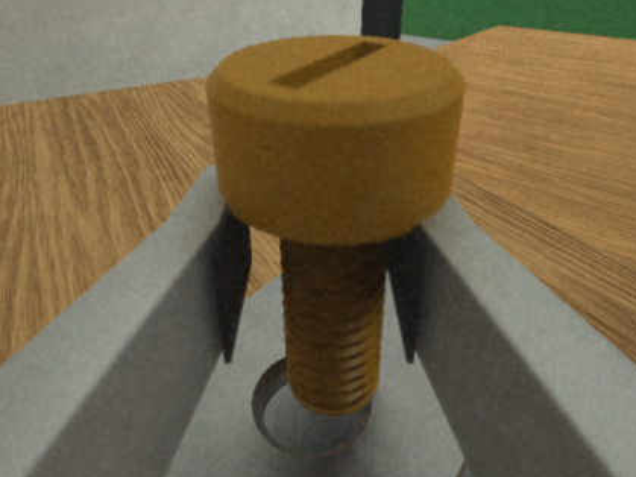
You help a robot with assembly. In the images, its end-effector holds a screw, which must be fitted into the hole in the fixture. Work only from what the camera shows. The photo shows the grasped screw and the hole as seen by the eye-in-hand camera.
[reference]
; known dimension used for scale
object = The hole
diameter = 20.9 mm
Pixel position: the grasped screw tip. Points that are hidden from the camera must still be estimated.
[332, 375]

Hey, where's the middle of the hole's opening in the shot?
[311, 398]

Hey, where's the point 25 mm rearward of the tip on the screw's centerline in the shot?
[333, 287]

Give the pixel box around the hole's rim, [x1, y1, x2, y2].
[261, 358, 361, 447]

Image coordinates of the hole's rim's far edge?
[312, 358]

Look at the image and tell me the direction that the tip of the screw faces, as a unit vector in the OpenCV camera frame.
[0.01, 0.89, 0.46]

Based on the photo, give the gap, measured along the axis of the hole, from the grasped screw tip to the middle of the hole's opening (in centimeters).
0.16

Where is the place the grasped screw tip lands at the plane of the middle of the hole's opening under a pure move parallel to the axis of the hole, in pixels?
[332, 381]

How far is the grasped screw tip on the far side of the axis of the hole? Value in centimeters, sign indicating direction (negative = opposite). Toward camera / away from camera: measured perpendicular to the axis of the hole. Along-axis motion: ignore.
0.43

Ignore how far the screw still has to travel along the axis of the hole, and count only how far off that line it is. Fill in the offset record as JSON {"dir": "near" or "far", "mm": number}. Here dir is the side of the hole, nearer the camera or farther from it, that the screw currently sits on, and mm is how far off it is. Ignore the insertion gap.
{"dir": "far", "mm": 4.3}

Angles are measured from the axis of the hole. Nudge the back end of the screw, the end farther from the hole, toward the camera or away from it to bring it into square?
Away from it

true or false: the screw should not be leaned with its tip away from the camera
true

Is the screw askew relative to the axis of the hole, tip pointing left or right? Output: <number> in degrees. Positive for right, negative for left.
1

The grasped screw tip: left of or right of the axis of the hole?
right

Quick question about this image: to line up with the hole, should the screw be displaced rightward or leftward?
It should be displaced leftward.
